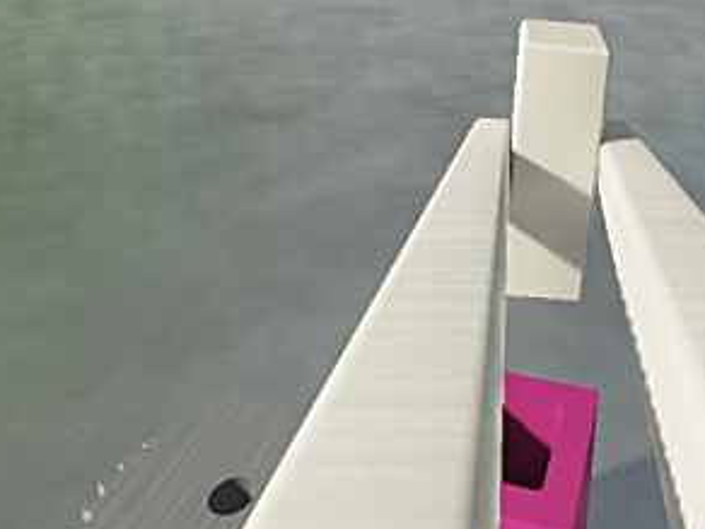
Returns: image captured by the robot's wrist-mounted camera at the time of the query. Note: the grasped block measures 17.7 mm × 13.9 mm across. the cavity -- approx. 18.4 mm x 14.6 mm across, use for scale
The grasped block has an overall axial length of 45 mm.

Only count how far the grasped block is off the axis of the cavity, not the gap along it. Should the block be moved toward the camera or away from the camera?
toward the camera
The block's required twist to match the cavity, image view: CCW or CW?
CW
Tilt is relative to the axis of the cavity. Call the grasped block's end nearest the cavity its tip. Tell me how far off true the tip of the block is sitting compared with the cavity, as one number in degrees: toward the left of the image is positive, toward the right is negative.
2°
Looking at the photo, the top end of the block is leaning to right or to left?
right
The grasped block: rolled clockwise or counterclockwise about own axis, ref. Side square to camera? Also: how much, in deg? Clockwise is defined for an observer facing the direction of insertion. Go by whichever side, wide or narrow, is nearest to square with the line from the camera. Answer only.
5° counterclockwise
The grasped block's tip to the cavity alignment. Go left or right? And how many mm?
4 mm left
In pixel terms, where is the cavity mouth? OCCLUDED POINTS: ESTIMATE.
(510, 436)
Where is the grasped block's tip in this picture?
(539, 272)
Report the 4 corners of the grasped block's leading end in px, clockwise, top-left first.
(506, 246), (570, 251), (576, 301), (504, 296)
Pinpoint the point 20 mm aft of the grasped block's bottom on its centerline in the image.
(549, 171)
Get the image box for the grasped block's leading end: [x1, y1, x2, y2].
[504, 246, 576, 301]
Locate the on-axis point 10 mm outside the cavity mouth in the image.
(512, 385)
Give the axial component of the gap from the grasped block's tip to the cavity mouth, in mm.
20
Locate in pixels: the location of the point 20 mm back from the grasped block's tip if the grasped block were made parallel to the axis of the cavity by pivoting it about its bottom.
(545, 170)
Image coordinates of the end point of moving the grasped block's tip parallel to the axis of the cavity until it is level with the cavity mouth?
(534, 365)
